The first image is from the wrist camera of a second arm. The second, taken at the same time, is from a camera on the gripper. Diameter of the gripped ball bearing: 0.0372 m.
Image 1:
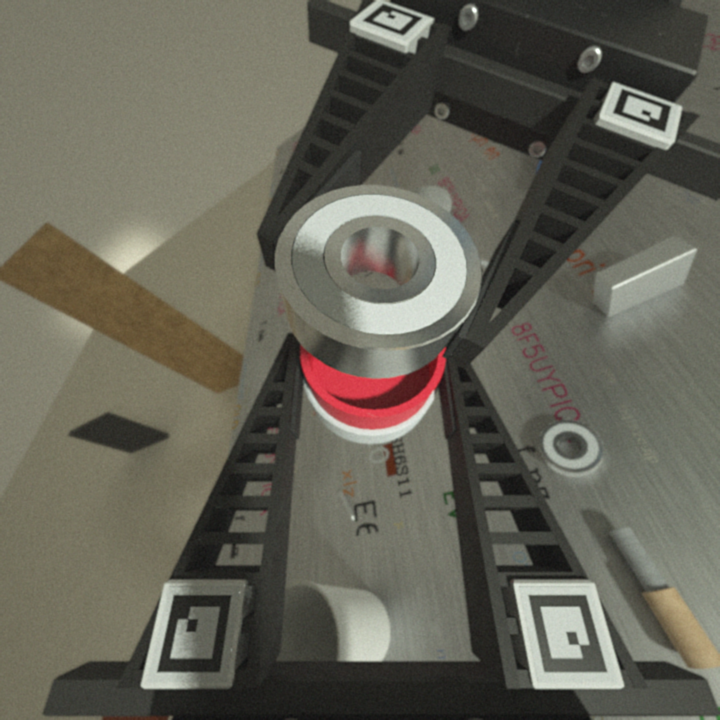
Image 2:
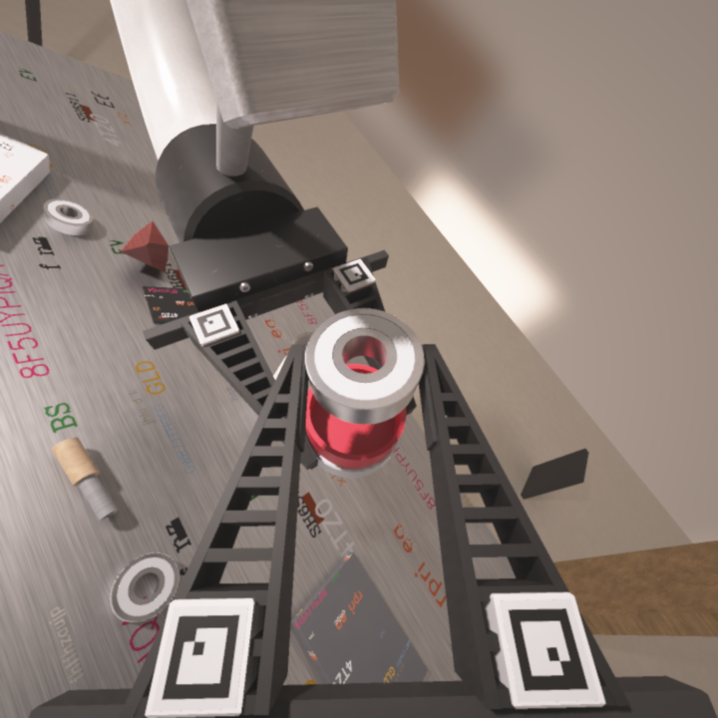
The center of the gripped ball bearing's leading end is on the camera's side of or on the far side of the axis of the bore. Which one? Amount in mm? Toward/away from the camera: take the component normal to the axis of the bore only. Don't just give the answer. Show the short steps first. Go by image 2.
Image 2: leading end at (363, 373), bore at (355, 408)
Image 1: leading end at (372, 297), bore at (372, 346)
Let g be the gap along the axis, d the offset away from image 2's camera, and s the offset to the right in image 2
s ≈ -0.3 mm
In image 2 it looks 12.4 mm out along the axis: 0.39 g + 0.92 d = 12.4
In image 1 it looks 10.5 mm out along the axis: 0.48 g - 0.71 d + 0.52 s = 10.5
Solving: g = 25.9 mm, d = 2.5 mm
Answer: far side, 2.5 mm
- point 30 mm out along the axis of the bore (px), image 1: (380, 277)
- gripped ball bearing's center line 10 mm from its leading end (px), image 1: (378, 266)
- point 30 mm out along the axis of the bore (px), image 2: (364, 373)
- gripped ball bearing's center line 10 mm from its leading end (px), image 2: (364, 358)
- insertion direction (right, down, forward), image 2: [-0.09, 0.50, 0.86]
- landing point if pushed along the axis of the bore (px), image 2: (356, 402)
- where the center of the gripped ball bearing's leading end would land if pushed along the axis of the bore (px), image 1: (368, 353)

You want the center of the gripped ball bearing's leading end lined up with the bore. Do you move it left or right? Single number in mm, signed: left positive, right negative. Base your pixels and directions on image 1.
-1.2

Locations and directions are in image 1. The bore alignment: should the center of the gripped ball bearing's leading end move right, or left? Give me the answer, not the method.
right
